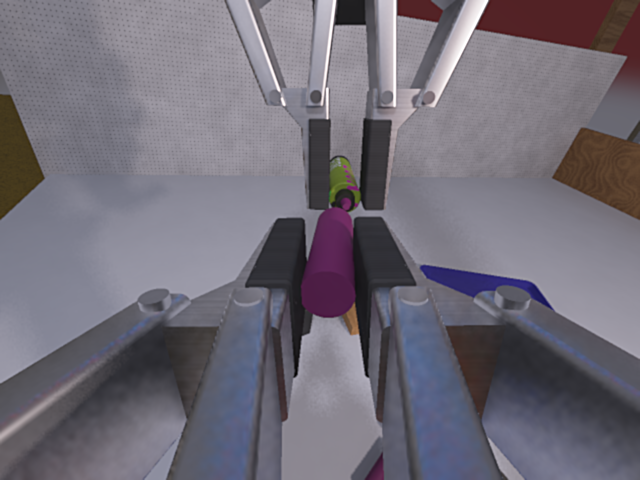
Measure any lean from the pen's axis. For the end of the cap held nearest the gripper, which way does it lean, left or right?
left
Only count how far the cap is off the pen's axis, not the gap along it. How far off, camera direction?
0.9 mm too far from the camera.
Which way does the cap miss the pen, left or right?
left
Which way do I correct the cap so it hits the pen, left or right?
right
